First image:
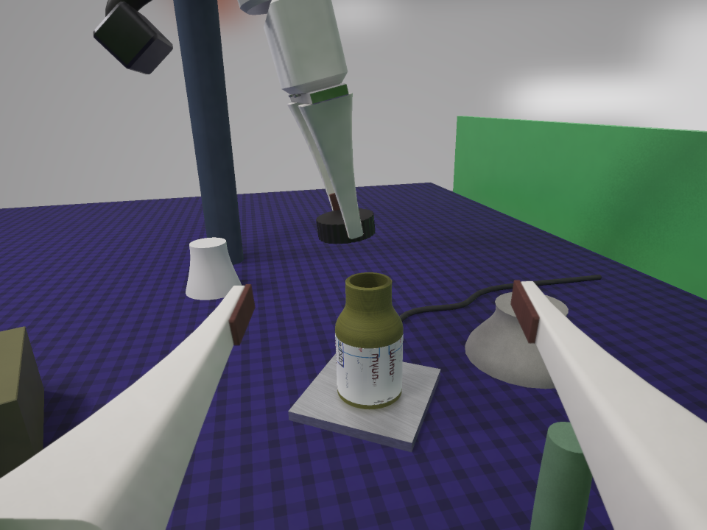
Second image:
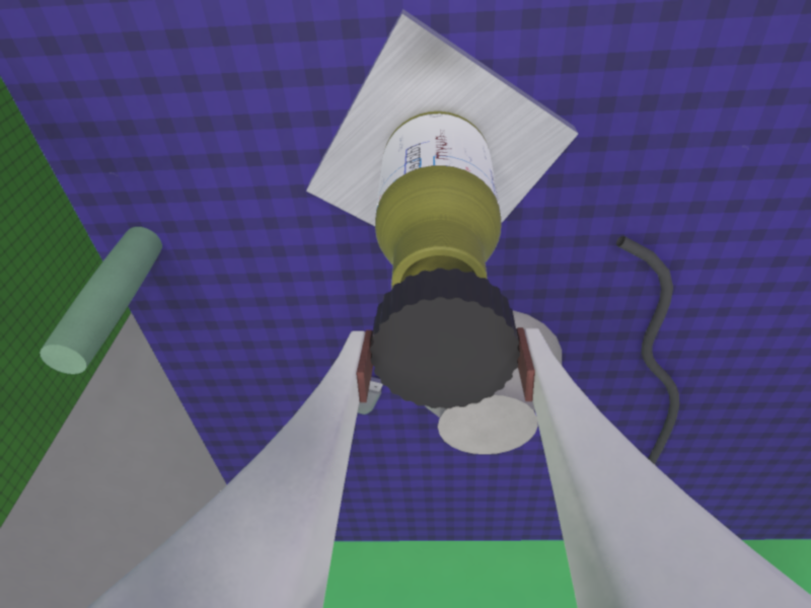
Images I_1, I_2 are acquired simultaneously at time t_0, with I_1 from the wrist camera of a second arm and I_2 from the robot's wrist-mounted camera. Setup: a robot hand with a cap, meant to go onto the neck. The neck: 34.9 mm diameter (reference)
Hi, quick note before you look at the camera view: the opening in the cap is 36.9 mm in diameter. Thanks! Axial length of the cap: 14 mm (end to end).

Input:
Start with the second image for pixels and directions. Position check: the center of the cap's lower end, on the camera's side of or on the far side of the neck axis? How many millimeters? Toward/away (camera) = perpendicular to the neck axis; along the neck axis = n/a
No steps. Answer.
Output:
15.4 mm to the camera's side
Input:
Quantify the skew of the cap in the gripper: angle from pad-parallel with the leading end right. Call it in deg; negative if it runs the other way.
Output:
0
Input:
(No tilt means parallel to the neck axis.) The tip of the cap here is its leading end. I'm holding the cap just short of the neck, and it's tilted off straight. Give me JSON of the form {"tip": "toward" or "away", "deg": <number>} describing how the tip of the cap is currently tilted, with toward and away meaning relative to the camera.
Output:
{"tip": "away", "deg": 5}
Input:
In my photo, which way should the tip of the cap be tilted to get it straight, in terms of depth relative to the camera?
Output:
Toward the camera
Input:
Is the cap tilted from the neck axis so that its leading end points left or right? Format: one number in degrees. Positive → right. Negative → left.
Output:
0
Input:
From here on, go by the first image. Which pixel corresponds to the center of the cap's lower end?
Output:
[346, 234]
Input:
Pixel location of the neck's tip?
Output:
[368, 280]
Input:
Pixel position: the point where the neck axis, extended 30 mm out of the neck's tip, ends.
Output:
[368, 241]
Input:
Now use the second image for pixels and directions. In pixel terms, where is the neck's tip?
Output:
[439, 287]
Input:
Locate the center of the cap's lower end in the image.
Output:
[443, 326]
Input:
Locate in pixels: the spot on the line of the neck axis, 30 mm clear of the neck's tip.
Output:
[440, 346]
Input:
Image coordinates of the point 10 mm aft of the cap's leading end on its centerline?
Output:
[444, 349]
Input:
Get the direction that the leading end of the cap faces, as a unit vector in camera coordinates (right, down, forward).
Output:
[0.03, -0.60, 0.80]
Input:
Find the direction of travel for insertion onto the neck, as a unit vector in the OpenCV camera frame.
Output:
[0.02, -0.67, 0.74]
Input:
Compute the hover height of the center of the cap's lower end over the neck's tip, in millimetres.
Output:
36.6
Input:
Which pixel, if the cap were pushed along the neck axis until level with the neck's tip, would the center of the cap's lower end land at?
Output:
[441, 252]
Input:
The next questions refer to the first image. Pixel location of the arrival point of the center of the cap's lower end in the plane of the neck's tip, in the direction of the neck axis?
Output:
[348, 281]
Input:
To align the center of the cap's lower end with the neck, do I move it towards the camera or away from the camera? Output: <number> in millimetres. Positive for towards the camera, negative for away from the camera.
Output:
-2.5
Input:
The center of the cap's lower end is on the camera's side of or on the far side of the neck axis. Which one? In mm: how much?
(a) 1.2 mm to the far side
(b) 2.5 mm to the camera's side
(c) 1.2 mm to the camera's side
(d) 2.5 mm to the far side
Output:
b
